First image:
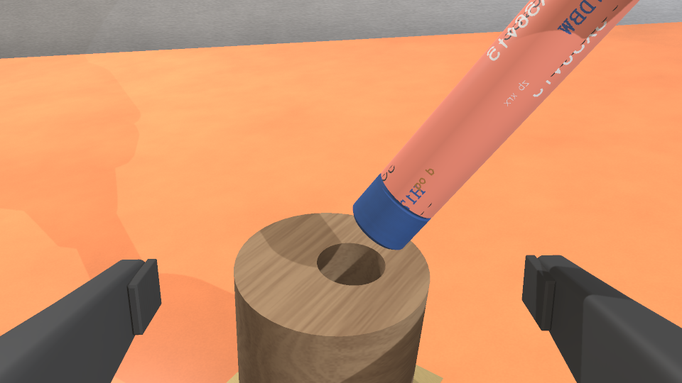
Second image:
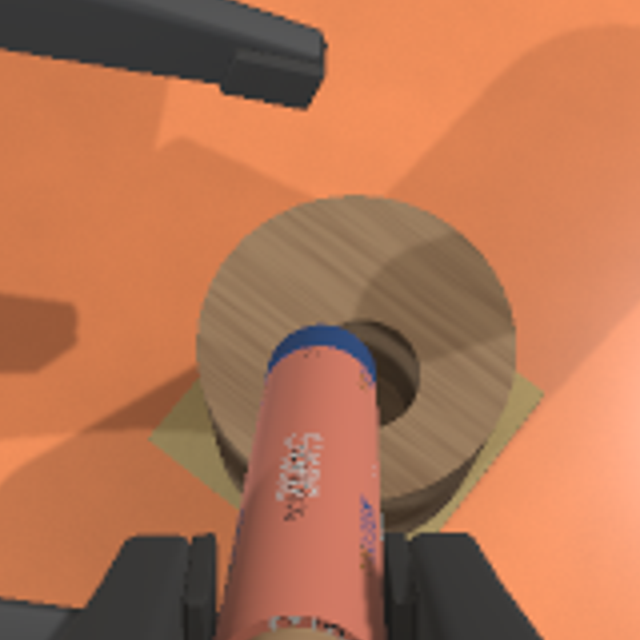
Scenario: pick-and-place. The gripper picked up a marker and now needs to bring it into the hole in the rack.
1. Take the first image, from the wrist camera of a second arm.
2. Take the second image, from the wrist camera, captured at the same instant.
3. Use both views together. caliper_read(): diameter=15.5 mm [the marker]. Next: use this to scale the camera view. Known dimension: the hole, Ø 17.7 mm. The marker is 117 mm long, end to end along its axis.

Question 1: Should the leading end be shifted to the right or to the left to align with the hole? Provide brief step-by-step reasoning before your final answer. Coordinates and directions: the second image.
Leading end at (321, 374), hole at (363, 374)
Gap along the axis ≈ 15.6 mm
Pushed straight in, it lands at (320, 400)
Its miss has a component of 43.2 px to the left
Scale that way ≈ 6.49 px/mm
Offset = 43.2 / 6.49 = 6.7 mm
Answer: right

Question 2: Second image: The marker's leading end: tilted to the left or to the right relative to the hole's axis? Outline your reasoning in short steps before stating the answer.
Leading end at (321, 374)
50 mm back along its center line: (310, 511)
If it were straight, that would be at (327, 257)
The difference has a component of 16.8 px to the left
At about 9.03 px/mm, that's 16.8 / 9.03 = 1.9 mm
Its back end leans asin(1.9 / 50) = 2° that way, so its leading end points to the right
Answer: right

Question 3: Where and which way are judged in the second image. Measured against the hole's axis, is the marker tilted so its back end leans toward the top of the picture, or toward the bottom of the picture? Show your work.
Leading end at (321, 374)
50 mm back along its center line: (310, 511)
If it were straight, that would be at (327, 257)
The difference has a component of 235.7 px toward the bottom of the picture
At about 8.69 px/mm, that's 235.7 / 8.69 = 27.1 mm
Its back end leans asin(27.1 / 50) = 33° that way, so its leading end points toward the top of the picture
Answer: down

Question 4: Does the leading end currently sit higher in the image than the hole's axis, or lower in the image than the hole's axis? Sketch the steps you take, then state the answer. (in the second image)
Leading end at (321, 374), hole at (363, 374)
Gap along the axis ≈ 15.6 mm
Pushed straight in, it lands at (320, 400)
Its miss has a component of 26.4 px toward the bottom of the picture
Scale that way ≈ 6.24 px/mm
Offset = 26.4 / 6.24 = 4.2 mm
Answer: lower
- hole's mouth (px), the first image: (351, 263)
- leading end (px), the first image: (376, 227)
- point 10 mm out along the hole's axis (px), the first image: (353, 231)
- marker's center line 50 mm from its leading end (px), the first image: (528, 60)
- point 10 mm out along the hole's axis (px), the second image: (366, 356)
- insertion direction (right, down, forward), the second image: [0.00, 0.26, 0.97]
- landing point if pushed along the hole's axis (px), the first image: (371, 279)

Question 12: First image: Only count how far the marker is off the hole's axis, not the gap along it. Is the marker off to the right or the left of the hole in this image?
The right
